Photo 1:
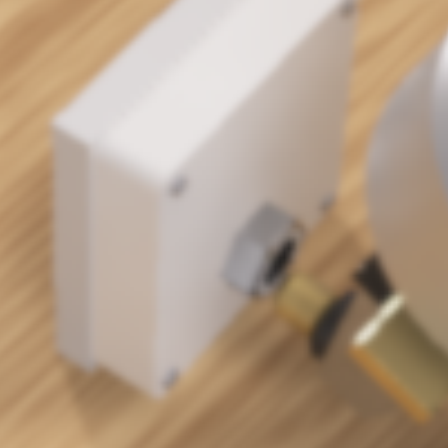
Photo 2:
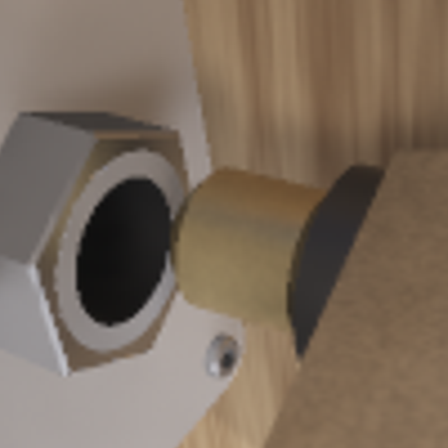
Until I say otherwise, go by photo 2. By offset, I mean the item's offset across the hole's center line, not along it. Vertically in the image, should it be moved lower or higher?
Lower

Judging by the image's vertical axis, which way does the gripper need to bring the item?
Down

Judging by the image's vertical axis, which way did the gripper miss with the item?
Up

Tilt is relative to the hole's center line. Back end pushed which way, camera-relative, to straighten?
Toward the camera.

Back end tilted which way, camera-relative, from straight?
Away from the camera.

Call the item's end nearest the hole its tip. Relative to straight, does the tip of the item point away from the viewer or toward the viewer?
toward

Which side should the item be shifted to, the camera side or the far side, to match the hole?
The camera side, 5.5 mm.

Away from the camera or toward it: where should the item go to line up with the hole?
Toward it
